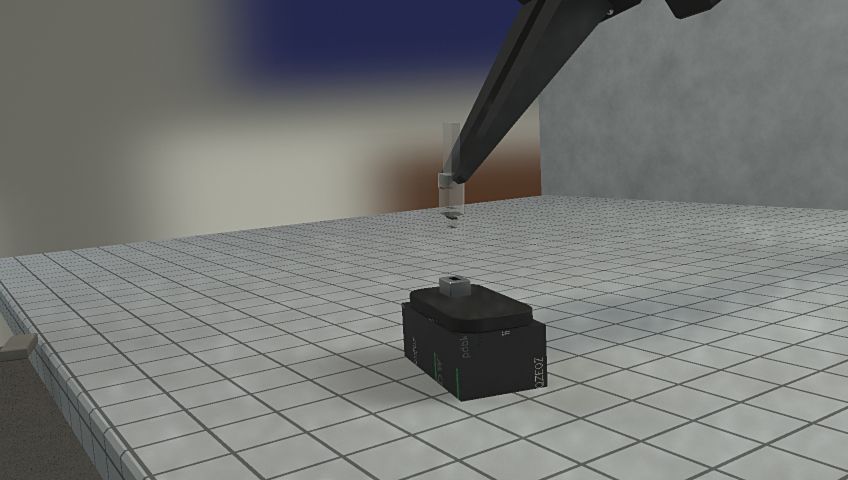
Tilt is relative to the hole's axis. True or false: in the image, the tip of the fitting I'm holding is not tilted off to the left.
False

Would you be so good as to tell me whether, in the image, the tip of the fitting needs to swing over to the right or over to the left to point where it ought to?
It needs to swing 2° over to the right.
